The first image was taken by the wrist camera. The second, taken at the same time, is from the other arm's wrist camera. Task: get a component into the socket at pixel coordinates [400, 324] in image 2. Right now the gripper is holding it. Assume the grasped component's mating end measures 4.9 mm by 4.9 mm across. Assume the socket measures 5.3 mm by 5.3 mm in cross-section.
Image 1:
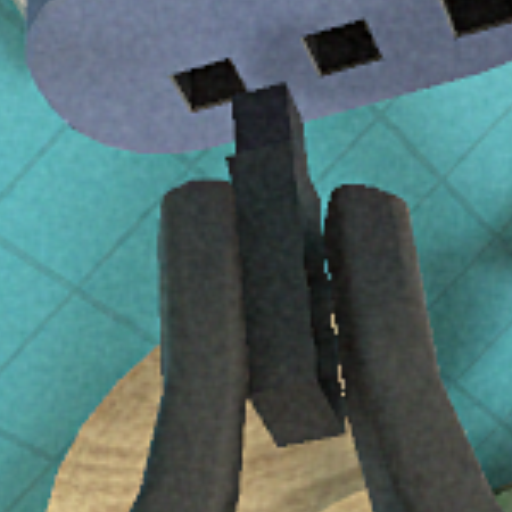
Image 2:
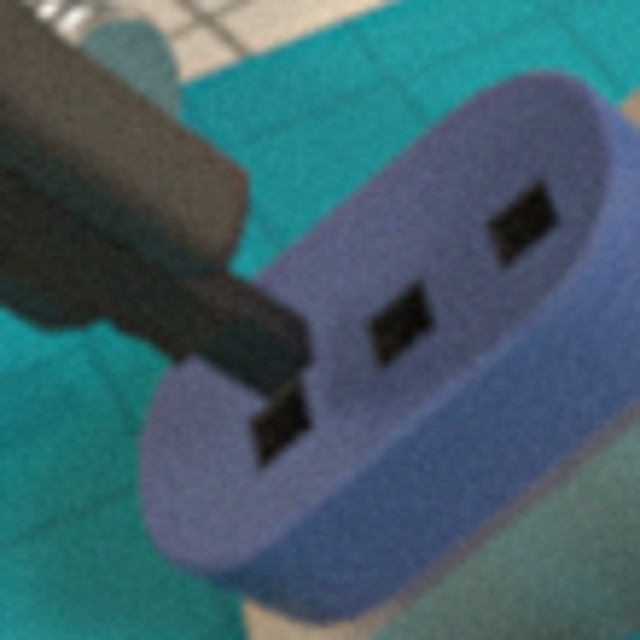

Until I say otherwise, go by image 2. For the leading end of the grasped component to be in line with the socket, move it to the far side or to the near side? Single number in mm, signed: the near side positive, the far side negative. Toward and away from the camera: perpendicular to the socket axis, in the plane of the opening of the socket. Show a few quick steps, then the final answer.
Image 2: tip at x=289, y=361, socket at x=400, y=324
Image 1: tip at x=266, y=105, socket at x=341, y=48
Let g be the gap along the axis, d the offset away from image 2's camera, and s the offset downward in image 2
s ≈ 6.5 mm
In image 2 it looks 5.1 mm out along the axis: 0.81 g + 0.59 d - 0.02 s = 5.1
In image 1 it looks 3.8 mm out along the axis: 0.76 g - 0.52 d + 0.39 s = 3.8
Solving: g = 4.0 mm, d = 3.4 mm
Answer: 3.4

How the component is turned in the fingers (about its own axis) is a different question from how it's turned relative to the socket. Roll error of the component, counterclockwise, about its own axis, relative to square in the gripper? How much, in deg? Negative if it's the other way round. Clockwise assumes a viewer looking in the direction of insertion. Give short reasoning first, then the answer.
Across its tip, its midline runs from x=265, y=381 to x=314, y=341
Square in the fingers, that would run from x=266, y=370 to x=313, y=352
So it's rolled about 25° counterclockwise
Answer: 25

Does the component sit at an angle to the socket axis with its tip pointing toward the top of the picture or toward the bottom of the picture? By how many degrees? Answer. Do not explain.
Down, 1 deg

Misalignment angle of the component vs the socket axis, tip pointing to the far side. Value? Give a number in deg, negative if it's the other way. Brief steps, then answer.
If it were straight, the component would be seen about 56° from end-on
It's seen about 59° from end-on
Its rear end leans 59 - 56 = 3° to the far side, so its tip points to the near side
Answer: -3

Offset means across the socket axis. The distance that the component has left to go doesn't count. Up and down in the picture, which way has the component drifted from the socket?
Down

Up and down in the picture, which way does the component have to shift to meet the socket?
Up
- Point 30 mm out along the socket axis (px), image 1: x=396, y=349
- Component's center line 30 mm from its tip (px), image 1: x=295, y=405
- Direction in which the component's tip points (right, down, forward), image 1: [0.04, -0.70, 0.71]
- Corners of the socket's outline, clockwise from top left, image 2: x=366, y=323, x=419, y=279, x=434, y=326, x=380, y=370
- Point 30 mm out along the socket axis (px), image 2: x=78, y=117
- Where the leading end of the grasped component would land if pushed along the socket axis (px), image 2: x=328, y=384
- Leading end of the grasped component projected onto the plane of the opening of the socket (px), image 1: x=262, y=71

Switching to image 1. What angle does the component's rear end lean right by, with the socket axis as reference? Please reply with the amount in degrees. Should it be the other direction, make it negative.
-1
